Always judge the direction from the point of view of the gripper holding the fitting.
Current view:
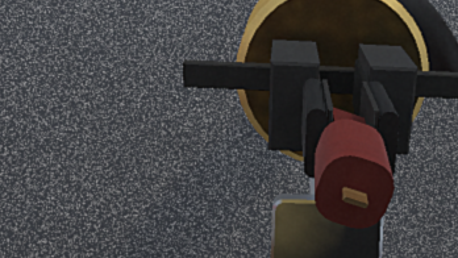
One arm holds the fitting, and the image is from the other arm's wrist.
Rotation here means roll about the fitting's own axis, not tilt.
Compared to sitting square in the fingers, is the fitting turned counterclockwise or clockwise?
Counterclockwise
